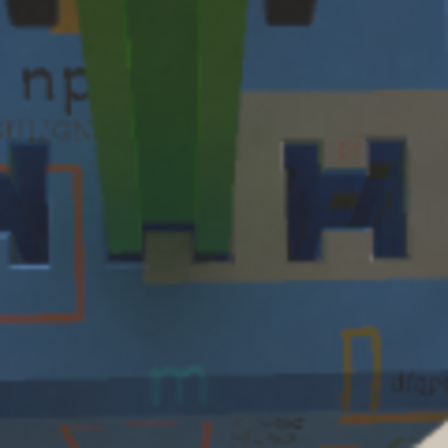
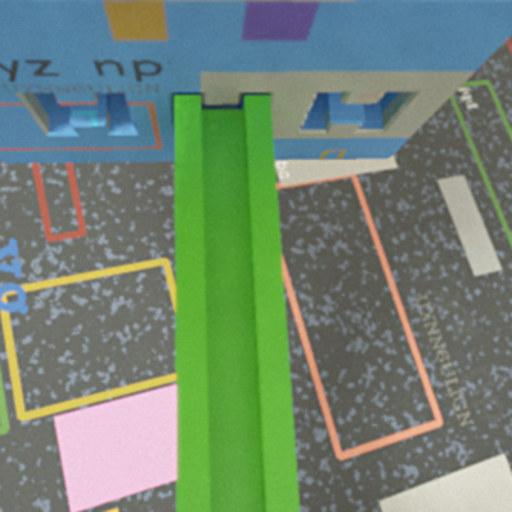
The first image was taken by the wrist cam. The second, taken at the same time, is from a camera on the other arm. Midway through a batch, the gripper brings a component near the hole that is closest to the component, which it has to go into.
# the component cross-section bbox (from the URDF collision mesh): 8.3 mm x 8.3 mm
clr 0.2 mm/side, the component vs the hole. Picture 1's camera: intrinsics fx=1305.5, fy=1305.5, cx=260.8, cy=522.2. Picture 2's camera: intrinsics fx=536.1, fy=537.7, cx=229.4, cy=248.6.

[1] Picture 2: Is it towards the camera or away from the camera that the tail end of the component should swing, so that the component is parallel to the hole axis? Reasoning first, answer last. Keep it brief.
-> If it were straight, the component would be seen about 66° from end-on
It's seen about 58° from end-on
Its tail end leans 66 - 58 = 8° towards the camera, so its tip points away from the camera
So: Away

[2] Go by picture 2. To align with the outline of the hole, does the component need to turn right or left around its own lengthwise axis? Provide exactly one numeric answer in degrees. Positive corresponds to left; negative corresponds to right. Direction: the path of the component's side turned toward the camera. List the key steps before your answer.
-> Across its tip, its midline runs from (176, 121) to (265, 121)
Matched to the hole, that would run from (176, 121) to (265, 121)
So it's rolled about 0°
So: 0
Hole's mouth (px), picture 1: (167, 202)
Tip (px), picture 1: (167, 197)
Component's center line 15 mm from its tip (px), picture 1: (164, 79)
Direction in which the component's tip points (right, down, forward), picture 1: [-0.06, 0.22, 0.97]
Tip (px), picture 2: (221, 121)
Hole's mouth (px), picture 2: (220, 115)
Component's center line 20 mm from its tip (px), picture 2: (228, 334)
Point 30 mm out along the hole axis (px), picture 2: (230, 449)
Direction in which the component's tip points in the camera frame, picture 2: [-0.04, -0.95, 0.31]
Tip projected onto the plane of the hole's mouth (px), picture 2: (220, 114)
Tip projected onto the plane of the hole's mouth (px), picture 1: (168, 200)
